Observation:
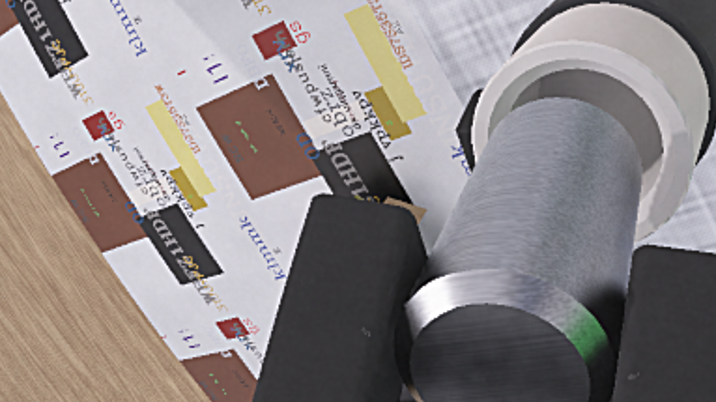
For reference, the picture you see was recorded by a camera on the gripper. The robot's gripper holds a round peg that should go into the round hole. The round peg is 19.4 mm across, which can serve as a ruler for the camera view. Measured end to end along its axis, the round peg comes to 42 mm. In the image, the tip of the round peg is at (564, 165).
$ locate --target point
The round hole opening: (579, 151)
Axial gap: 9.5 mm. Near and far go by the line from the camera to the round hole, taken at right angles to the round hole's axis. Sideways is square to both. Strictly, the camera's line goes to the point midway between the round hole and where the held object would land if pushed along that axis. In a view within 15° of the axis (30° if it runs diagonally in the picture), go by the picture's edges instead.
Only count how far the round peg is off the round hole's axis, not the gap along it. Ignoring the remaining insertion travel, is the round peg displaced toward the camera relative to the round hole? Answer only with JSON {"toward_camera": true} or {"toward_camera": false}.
{"toward_camera": true}
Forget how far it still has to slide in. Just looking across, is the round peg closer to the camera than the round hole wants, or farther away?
closer
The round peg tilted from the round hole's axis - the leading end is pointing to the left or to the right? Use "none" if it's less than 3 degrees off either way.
Left
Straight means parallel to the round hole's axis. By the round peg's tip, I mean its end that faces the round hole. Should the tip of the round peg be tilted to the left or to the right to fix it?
The tip should be tilted to the right.
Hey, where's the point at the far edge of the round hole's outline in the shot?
(543, 212)
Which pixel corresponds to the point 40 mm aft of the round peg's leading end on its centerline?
(503, 363)
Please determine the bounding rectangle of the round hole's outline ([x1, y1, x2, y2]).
[501, 73, 660, 224]
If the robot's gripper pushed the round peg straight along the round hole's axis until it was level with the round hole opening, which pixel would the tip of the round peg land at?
(581, 136)
